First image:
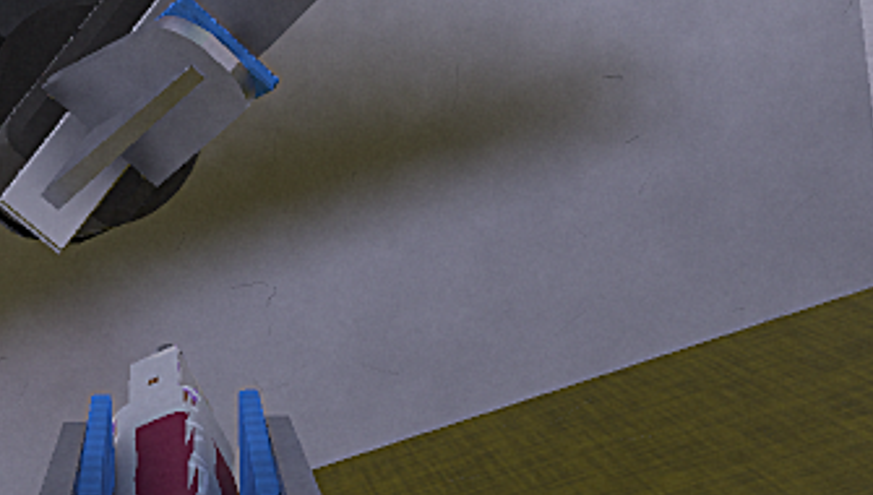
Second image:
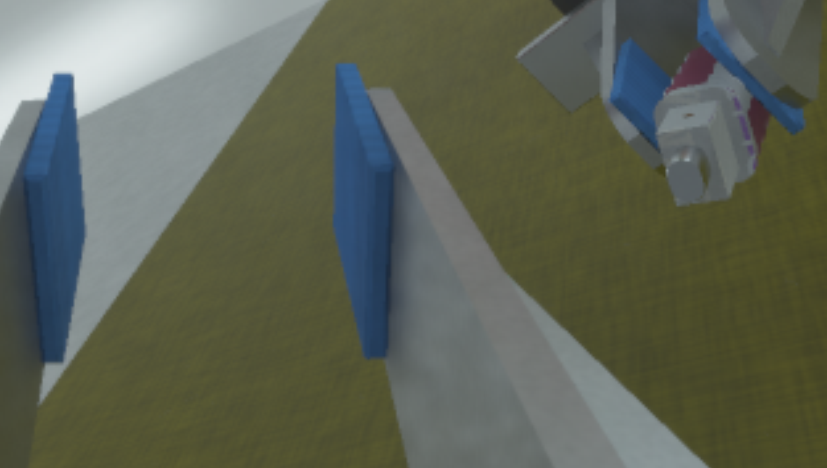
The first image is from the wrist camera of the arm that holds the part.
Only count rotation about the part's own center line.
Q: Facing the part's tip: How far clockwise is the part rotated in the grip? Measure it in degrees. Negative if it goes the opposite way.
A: 25
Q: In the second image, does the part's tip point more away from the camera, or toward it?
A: Toward
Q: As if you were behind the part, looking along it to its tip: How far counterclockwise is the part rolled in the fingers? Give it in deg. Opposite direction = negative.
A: 25
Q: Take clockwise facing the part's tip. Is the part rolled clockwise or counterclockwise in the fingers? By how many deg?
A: Clockwise, 25°
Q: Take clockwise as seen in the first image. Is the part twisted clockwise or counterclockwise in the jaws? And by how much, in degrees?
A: Counterclockwise, 25°
